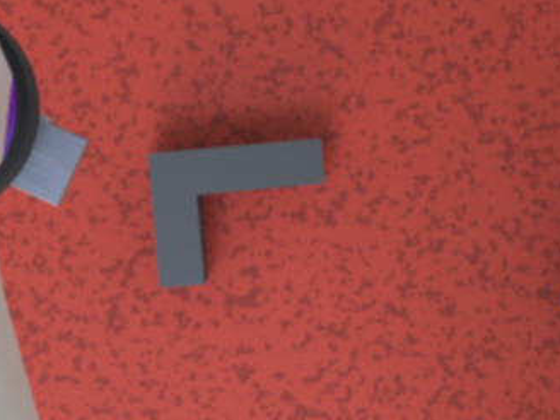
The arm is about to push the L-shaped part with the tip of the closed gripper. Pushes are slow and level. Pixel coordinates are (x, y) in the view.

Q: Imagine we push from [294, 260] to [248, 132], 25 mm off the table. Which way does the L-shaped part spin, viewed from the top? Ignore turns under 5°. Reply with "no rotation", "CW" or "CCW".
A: CCW
